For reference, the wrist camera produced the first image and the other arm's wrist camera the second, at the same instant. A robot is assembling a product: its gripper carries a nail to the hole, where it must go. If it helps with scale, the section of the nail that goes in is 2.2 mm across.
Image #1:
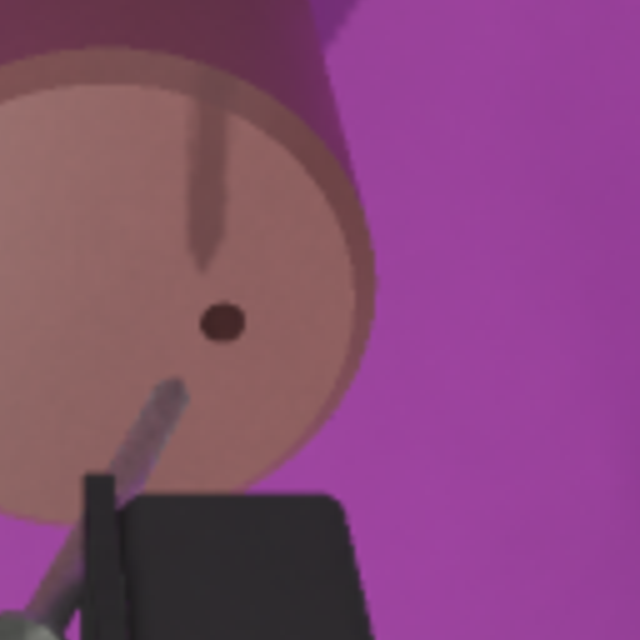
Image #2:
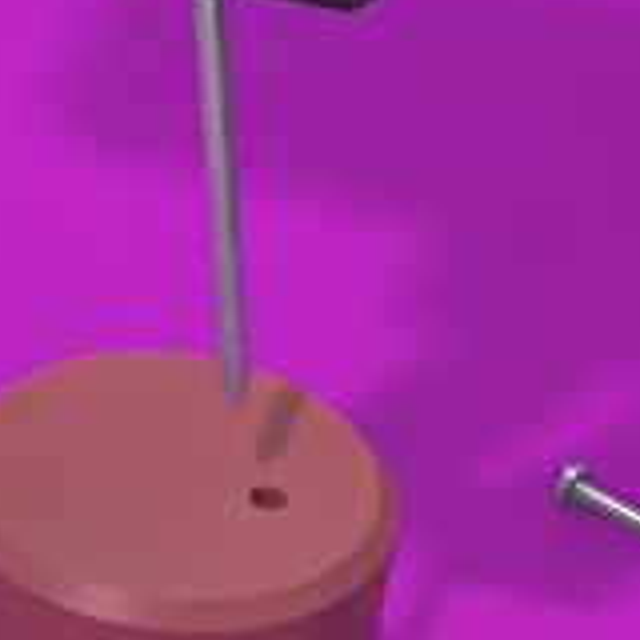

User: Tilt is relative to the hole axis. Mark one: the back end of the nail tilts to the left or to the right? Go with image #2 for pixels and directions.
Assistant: left
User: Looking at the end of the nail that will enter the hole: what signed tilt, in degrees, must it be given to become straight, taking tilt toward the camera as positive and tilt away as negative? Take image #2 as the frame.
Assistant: -18°
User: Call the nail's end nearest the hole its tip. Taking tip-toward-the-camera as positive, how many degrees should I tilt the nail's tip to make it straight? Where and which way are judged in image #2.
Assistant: -18 degrees
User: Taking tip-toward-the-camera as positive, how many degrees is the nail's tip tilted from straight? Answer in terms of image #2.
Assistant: 18 degrees
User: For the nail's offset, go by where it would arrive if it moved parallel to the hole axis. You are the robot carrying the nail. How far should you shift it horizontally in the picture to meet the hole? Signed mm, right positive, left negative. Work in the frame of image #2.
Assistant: +3.1 mm
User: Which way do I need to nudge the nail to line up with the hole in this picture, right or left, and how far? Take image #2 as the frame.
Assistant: Right, 3.1 mm
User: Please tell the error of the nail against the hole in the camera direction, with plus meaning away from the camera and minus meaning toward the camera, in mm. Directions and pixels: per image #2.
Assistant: +0.6 mm
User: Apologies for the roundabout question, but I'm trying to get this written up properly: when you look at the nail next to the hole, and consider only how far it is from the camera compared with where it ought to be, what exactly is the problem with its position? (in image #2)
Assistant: It's too far from the camera
